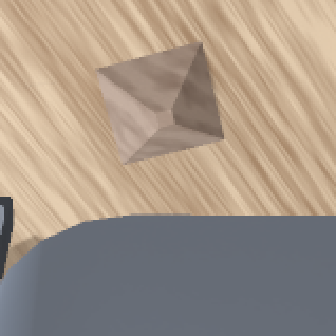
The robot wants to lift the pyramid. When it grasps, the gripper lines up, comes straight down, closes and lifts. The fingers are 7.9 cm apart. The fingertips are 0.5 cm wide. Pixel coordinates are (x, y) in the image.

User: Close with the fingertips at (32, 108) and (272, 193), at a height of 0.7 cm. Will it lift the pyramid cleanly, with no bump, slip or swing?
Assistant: No
